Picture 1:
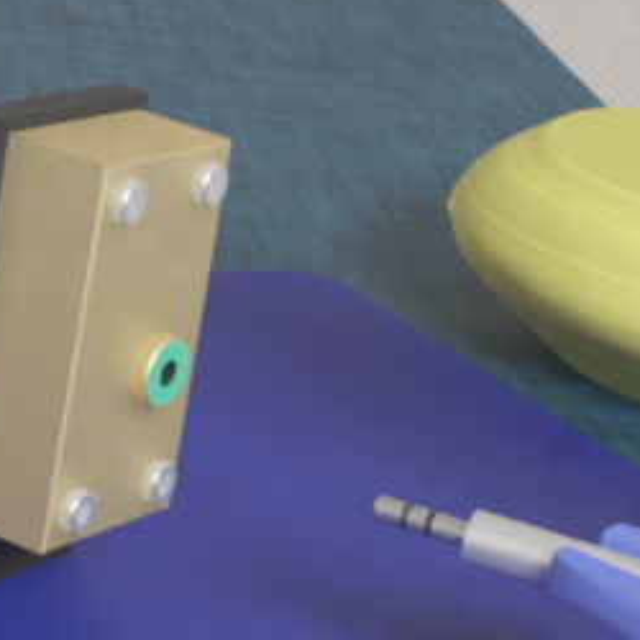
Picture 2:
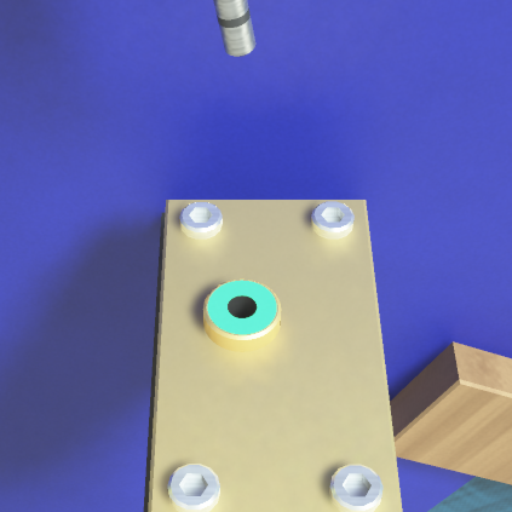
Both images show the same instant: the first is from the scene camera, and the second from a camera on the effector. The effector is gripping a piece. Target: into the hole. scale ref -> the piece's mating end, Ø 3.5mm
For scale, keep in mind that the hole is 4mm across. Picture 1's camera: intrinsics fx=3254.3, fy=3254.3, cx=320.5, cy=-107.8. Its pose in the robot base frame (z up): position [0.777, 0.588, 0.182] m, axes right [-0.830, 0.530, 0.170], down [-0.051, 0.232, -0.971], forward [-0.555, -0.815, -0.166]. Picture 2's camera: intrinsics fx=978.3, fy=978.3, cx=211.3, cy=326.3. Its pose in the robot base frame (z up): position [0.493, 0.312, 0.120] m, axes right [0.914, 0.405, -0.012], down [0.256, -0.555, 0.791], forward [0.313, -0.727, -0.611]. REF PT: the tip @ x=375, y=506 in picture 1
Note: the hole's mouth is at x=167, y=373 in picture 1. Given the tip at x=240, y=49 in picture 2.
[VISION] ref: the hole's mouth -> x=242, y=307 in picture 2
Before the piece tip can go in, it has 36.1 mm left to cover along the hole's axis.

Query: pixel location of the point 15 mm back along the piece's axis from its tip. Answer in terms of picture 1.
x=478, y=538

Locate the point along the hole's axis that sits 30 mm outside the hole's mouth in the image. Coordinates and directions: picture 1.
x=345, y=441

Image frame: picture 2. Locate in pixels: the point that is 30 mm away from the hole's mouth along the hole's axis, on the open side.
x=244, y=137

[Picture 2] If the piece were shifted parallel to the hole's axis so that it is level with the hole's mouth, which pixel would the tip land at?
x=238, y=266

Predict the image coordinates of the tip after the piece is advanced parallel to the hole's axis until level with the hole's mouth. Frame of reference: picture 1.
x=161, y=422

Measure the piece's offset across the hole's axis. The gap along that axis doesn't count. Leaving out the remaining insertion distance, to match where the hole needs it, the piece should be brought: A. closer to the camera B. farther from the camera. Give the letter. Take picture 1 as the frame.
A

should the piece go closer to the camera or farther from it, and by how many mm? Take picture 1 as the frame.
closer to the camera, 3 mm

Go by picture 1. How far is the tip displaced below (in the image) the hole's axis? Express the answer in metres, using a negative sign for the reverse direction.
0.007

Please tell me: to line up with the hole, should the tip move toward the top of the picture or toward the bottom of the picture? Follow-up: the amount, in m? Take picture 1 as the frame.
0.007 m up

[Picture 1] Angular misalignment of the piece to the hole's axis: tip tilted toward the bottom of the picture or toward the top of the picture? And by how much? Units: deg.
4° down

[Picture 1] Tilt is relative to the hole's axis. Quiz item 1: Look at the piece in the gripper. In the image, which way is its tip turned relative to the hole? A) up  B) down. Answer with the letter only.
B

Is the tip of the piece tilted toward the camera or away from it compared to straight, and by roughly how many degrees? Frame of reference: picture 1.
Toward the camera, 10°

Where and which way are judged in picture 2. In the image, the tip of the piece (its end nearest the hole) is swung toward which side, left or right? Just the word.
right

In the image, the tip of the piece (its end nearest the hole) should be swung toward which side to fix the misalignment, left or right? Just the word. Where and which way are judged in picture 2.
left
